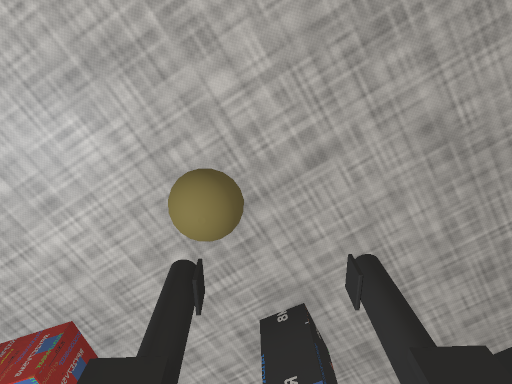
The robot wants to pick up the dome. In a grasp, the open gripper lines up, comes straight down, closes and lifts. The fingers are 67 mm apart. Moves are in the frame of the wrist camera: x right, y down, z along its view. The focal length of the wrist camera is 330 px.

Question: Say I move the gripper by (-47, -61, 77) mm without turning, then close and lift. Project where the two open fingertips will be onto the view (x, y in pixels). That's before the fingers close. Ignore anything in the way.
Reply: (154, 160) and (249, 157)

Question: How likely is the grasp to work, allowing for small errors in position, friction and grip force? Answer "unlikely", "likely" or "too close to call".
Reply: unlikely
